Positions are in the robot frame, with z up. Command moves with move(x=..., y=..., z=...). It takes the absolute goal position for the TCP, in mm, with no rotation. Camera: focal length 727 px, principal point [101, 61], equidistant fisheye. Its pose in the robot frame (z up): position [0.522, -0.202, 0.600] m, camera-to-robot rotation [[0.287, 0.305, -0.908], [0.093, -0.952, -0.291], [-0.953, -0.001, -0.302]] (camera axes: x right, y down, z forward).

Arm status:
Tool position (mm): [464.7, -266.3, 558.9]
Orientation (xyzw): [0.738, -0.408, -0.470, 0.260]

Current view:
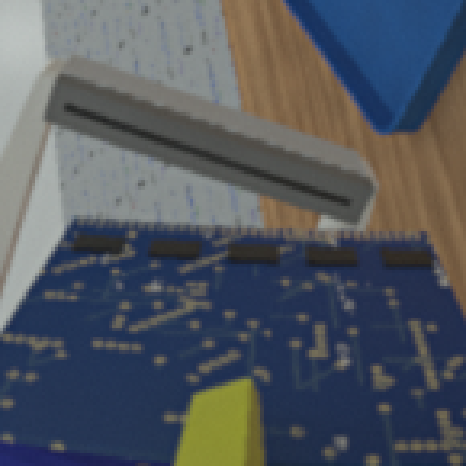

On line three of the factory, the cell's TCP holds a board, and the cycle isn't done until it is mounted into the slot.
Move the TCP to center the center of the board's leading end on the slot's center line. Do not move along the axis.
move(x=461.3, y=-263.8, z=566.3)
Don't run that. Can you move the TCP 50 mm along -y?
move(x=464.7, y=-316.3, z=558.9)
